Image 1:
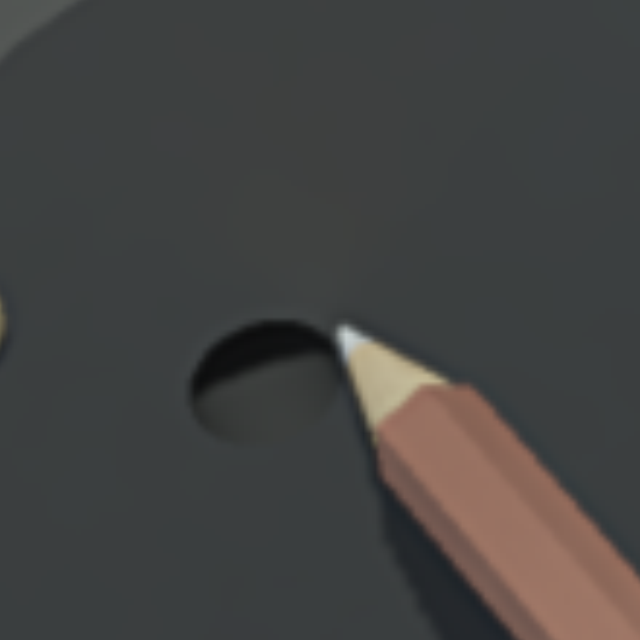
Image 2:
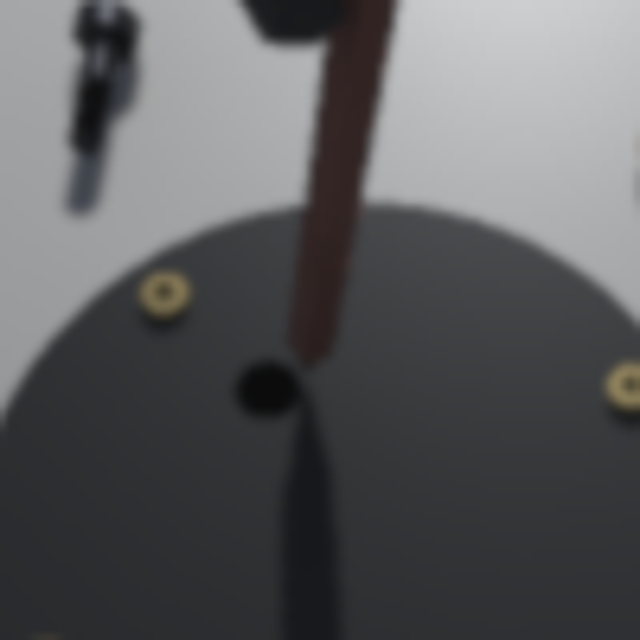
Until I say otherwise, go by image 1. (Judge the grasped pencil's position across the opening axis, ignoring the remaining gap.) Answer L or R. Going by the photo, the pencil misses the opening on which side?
R

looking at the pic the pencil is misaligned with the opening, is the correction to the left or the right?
to the left

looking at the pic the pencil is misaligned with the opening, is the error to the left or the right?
to the right

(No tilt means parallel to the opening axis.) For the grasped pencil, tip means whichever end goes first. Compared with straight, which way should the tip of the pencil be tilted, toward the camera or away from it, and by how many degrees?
Away from the camera, 3°

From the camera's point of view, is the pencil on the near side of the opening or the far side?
The near side.

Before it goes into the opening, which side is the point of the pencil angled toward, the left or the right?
It's angled toward the left.
